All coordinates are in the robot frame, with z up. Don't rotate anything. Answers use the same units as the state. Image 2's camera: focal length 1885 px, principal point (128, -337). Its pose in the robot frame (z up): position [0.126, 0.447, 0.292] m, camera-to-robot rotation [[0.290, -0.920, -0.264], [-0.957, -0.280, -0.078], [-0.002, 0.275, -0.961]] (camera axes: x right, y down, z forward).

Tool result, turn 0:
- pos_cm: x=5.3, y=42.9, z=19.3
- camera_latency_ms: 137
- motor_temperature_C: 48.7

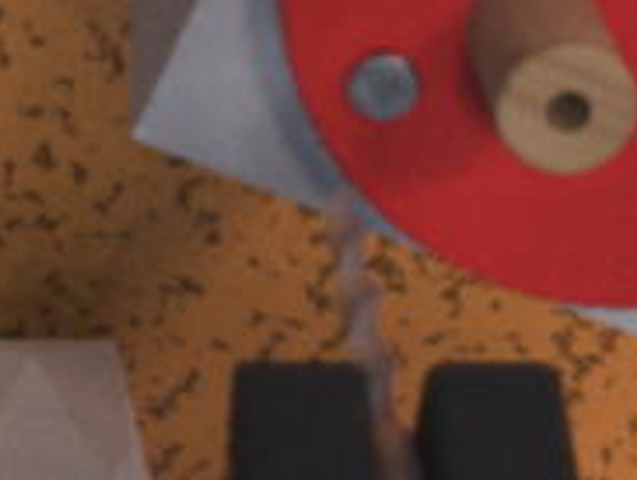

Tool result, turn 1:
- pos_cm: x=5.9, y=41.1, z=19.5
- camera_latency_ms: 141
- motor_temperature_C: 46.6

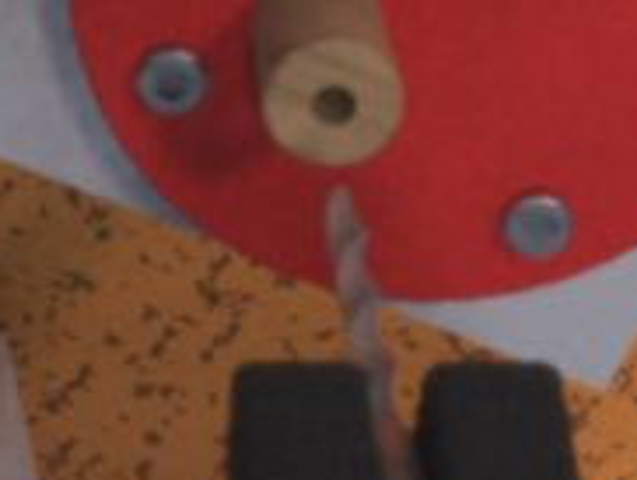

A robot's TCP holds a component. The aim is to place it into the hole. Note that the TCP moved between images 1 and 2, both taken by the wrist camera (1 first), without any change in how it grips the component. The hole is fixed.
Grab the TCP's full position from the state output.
x=5.9, y=41.1, z=19.5

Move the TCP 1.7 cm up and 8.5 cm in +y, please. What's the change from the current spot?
x=0.0, y=8.5, z=1.7

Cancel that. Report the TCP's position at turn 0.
x=5.3, y=42.9, z=19.3
